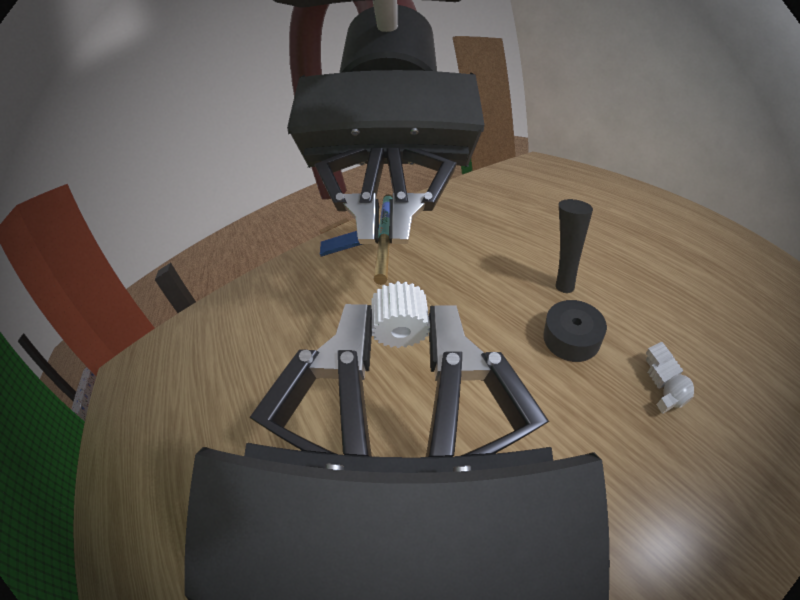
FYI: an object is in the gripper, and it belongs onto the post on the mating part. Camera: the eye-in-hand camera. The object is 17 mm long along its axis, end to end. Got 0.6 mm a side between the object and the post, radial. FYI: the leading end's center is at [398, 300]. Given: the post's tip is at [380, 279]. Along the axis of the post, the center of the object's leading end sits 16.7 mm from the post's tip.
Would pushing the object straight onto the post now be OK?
Not yet. Tilt the object's tail end 4° left and 9° to the near side, pivoting on its leading end. Move the object 9 mm left and 2 mm to the far side. Then guide it straight on.
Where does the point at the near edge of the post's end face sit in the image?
[380, 273]
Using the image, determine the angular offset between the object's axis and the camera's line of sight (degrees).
50°
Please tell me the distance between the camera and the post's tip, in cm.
14.4 cm
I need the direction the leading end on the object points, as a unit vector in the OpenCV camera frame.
[-0.06, -0.76, 0.65]
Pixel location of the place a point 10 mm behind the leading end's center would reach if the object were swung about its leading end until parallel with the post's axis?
[398, 316]
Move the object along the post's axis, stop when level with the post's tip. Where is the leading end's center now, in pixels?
[398, 277]
